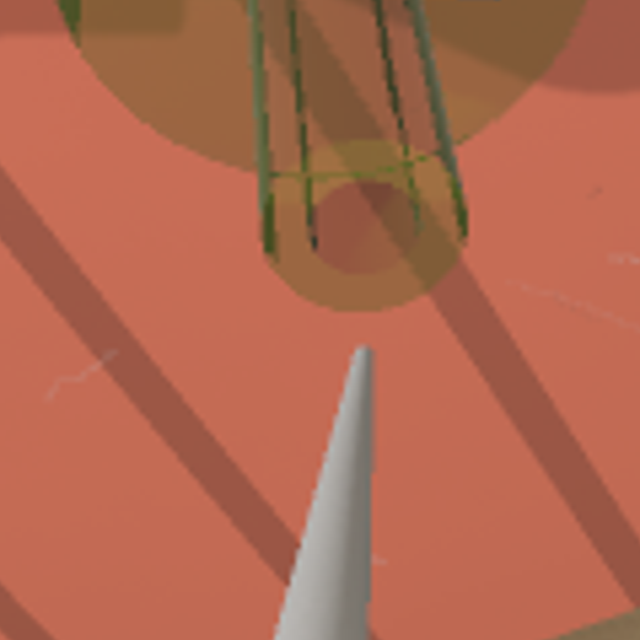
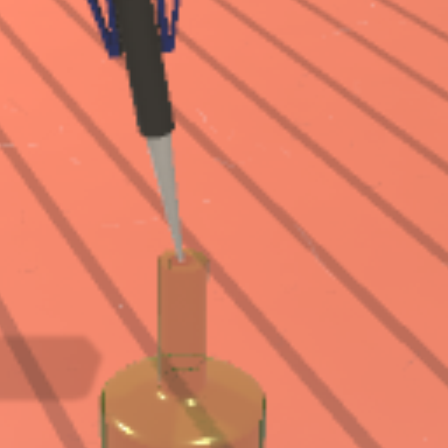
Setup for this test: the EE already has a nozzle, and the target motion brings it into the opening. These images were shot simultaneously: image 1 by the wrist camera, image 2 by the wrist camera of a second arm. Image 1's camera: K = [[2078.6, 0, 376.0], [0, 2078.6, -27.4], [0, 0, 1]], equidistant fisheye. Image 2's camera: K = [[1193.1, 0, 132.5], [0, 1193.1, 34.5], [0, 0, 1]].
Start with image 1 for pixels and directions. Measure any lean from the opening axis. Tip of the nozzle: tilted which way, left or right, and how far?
9° to the right
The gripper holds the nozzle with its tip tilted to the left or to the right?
The tip is tilted to the right.
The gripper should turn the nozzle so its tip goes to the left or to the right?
So the tip goes to the left.
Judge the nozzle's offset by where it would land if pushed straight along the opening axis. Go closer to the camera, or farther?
Closer.
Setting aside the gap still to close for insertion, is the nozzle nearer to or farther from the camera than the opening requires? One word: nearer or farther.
farther
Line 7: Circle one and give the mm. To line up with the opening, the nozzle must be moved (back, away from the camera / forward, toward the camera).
Forward, toward the camera, 7.6 mm
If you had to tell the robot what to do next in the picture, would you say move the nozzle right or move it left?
I'd say move it right.
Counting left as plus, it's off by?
1.1 mm
